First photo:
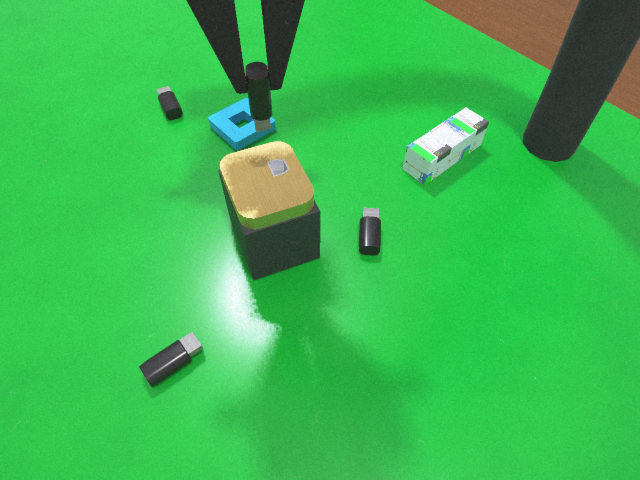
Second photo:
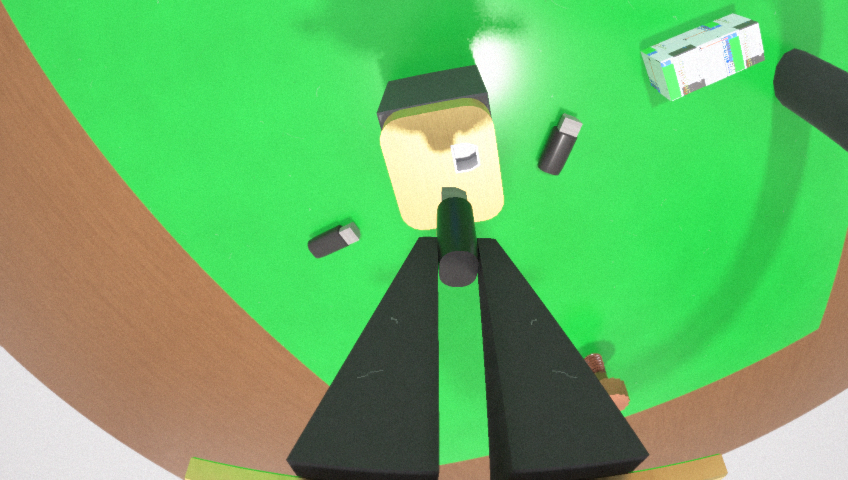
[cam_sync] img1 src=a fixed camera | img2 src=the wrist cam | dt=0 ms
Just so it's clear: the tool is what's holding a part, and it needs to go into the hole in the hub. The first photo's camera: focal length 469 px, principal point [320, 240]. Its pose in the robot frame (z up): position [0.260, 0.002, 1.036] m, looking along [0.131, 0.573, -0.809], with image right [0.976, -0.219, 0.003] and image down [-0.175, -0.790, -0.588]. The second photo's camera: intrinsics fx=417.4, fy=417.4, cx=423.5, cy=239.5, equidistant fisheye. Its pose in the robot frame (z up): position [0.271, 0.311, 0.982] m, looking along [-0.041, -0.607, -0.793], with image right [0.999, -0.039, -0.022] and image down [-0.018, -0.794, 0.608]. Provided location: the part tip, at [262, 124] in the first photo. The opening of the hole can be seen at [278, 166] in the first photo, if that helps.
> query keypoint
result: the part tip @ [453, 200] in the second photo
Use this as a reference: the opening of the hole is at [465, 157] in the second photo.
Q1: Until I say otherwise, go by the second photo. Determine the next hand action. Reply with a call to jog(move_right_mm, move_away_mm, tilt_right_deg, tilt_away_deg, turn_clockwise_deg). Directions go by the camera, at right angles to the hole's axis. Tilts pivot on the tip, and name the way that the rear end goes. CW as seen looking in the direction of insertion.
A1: jog(7.1, 1.1, 0, -2, -13)
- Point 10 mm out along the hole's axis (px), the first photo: [277, 155]
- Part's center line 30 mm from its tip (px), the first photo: [258, 82]
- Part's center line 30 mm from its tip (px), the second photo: [457, 252]
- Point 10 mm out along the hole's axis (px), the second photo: [467, 167]
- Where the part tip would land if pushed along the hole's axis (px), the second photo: [450, 156]
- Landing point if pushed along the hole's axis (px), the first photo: [267, 168]
